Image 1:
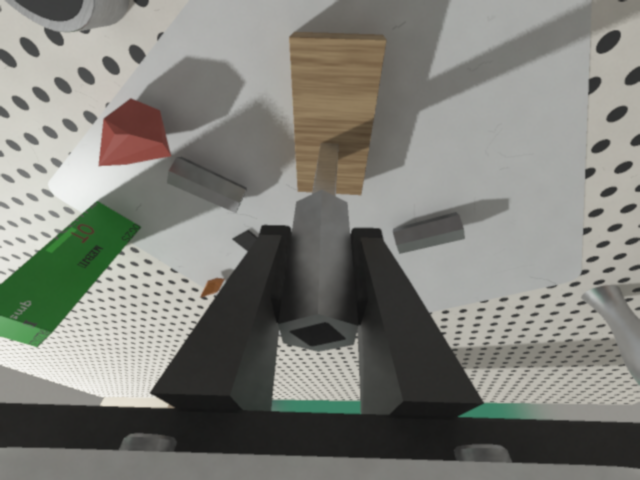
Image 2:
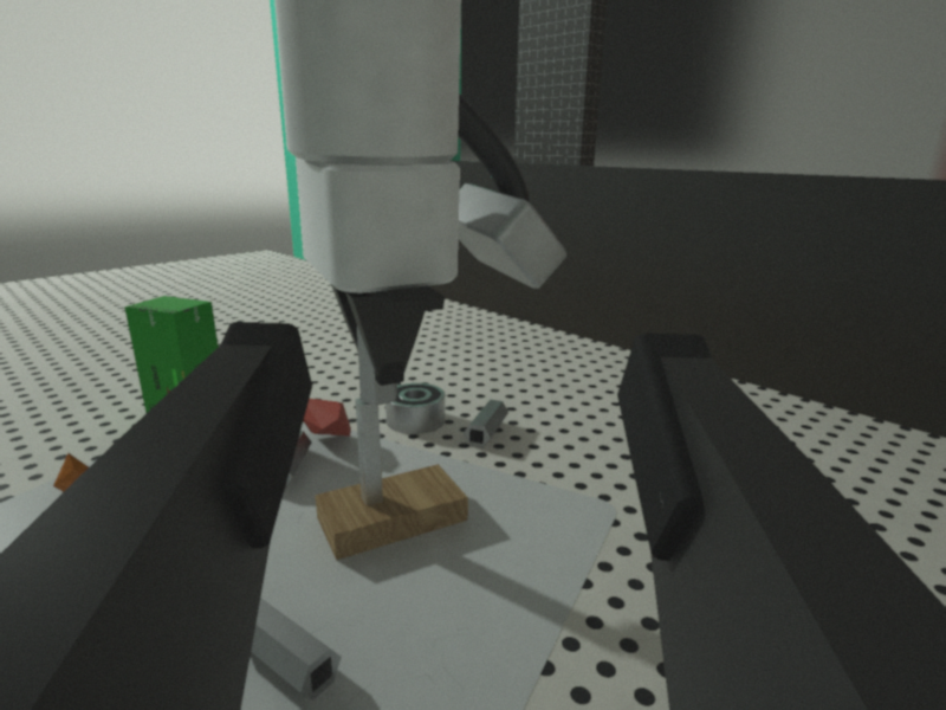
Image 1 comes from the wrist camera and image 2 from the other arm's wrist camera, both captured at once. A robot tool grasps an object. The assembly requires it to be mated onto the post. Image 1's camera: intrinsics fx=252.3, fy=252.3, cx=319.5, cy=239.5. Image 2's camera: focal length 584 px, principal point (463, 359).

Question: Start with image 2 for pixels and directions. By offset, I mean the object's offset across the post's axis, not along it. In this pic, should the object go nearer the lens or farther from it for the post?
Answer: Nearer
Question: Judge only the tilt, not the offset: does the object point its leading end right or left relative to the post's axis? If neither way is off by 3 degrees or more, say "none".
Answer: none
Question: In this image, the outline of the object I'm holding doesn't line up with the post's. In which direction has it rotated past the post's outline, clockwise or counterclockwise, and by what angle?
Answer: Counterclockwise, 31°.
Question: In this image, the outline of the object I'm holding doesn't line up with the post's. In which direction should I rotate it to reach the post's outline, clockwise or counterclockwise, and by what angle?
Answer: Clockwise, 31°.
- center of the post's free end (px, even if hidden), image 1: (321, 225)
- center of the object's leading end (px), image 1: (321, 213)
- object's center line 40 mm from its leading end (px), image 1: (318, 320)
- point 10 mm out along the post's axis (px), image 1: (319, 245)
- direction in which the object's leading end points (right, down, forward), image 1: [0.02, -0.71, 0.70]
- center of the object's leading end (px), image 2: (379, 397)
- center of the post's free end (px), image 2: (366, 400)
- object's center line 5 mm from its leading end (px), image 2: (378, 388)
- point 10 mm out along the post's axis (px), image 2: (365, 382)
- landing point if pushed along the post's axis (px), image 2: (379, 398)
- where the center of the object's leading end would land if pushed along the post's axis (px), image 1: (321, 211)
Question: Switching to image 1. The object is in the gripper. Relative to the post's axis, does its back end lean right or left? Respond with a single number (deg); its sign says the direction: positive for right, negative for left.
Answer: 3
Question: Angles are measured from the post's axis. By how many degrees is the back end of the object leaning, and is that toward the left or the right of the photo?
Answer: 3°, toward the right.
